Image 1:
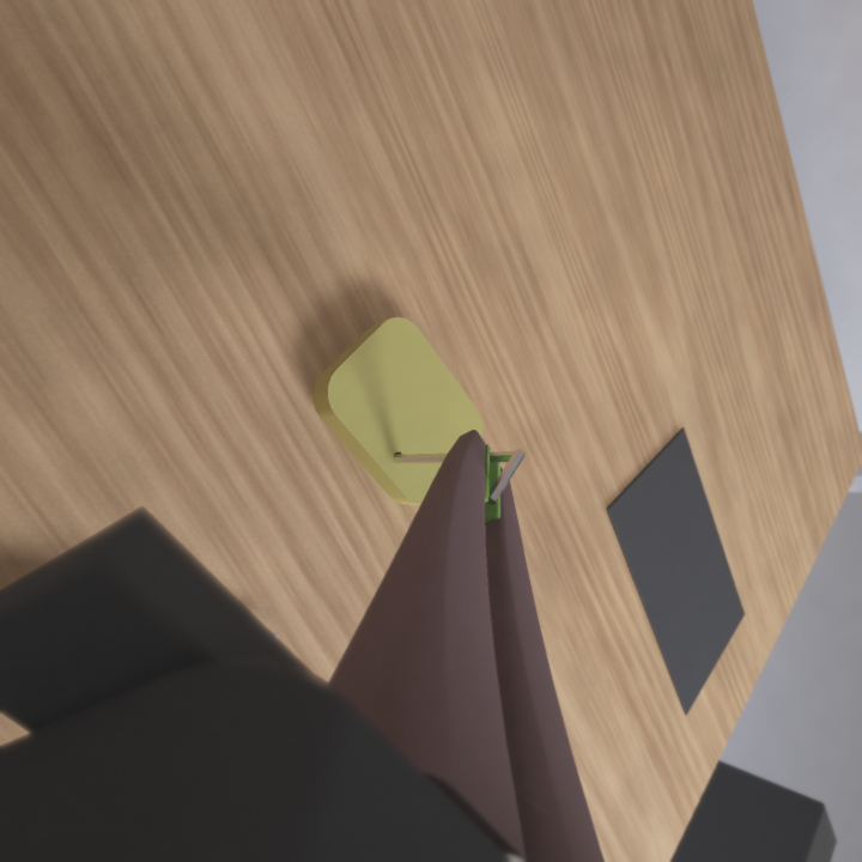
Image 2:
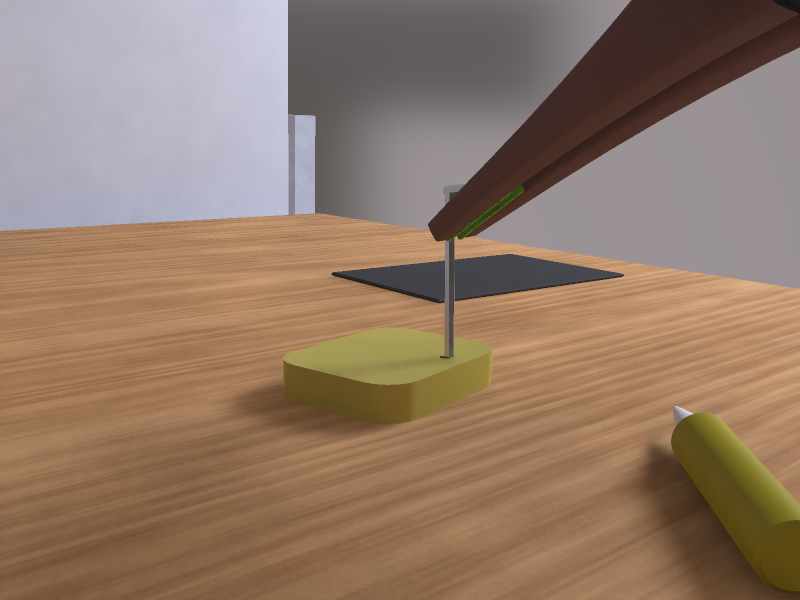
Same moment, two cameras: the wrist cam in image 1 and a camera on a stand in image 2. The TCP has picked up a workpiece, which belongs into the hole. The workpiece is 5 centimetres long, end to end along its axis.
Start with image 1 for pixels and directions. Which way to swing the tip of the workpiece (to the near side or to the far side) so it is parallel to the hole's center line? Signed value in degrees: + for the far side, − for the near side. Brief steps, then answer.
If it were straight, the workpiece would be seen about 33° from end-on
It's seen about 43° from end-on
Its rear end leans 43 - 33 = 10° to the far side, so its tip points to the near side
Answer: 10
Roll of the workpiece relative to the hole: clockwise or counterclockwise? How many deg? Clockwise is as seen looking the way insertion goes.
Unclear from this view: somewhere between 30° clockwise and 7° counterclockwise. I'd look again from closer, or from another side.
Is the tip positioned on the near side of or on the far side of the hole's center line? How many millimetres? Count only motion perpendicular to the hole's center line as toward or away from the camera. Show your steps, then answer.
Image 1: tip at (395, 459), hole at (398, 455)
Image 2: tip at (449, 356), hole at (444, 357)
Let g be the gap along the axis, d the offset away from image 1's camera, and s the offset downward in image 1
s ≈ 1.1 mm
In image 1 it looks -0.8 mm out along the axis: 0.55 g + 0.83 d = -0.8
In image 2 it looks 0.1 mm out along the axis: 0.96 g + 0.25 d + 0.07 s = 0.1
Solving: g = 0.3 mm, d = -1.2 mm
Answer: 1.2 mm to the near side
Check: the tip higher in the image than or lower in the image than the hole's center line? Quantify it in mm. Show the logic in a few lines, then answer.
Tip at (395, 459), hole at (398, 455)
Gap along the axis ≈ 0.4 mm
Pushed straight in, it lands at (395, 459)
Its miss has a component of 3.2 px toward the bottom of the picture
Scale that way ≈ 3.03 px/mm
Offset = 3.2 / 3.03 = 1.1 mm
Answer: 1.1 mm lower
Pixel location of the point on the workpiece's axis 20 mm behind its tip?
(440, 458)
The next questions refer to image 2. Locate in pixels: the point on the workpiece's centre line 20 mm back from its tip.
(449, 288)
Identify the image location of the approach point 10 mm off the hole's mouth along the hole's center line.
(445, 323)
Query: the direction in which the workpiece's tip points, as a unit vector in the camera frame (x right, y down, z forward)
[0.00, 1.00, 0.03]
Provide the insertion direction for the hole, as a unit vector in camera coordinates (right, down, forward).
[-0.02, 0.98, 0.20]
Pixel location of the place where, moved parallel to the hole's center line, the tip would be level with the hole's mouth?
(449, 358)
